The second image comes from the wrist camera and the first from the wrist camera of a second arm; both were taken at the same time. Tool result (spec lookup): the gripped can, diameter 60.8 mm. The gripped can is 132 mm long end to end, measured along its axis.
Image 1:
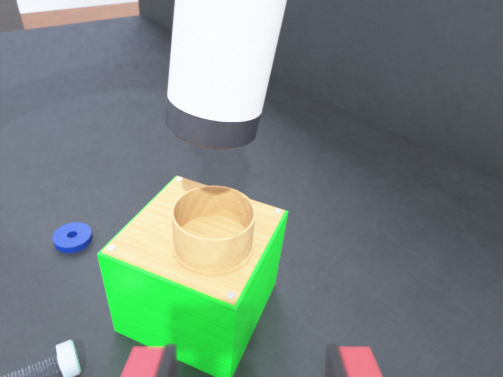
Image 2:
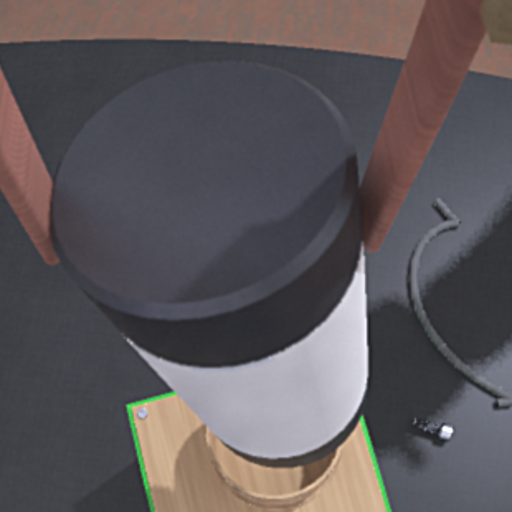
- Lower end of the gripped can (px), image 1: (211, 128)
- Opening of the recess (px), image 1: (214, 210)
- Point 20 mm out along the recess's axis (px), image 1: (214, 191)
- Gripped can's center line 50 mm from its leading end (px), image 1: (223, 53)
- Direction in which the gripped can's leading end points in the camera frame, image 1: [-0.19, 0.82, 0.54]
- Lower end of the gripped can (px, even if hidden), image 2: (284, 388)
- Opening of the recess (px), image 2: (274, 429)
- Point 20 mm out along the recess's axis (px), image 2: (274, 420)
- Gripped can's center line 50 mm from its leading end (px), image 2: (263, 335)
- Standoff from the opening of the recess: 76.1 mm
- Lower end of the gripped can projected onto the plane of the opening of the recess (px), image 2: (285, 430)
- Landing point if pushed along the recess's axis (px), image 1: (209, 213)
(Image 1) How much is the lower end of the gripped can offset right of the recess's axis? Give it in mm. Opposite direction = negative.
-3.4
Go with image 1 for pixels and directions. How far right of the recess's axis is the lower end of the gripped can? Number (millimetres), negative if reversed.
-3.4
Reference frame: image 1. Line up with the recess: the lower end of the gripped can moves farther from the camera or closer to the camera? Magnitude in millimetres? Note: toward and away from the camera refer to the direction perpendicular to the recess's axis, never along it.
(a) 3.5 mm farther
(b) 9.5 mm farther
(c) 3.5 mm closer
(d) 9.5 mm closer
a
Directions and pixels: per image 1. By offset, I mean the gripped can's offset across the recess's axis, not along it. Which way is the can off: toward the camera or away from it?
Toward the camera, 3.5 mm.
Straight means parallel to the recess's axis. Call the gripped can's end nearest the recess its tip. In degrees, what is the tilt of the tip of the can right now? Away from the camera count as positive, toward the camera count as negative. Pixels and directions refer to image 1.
-3°
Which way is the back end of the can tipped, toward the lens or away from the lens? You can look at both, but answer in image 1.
Away from the lens
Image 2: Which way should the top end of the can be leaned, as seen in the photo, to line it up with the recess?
Right
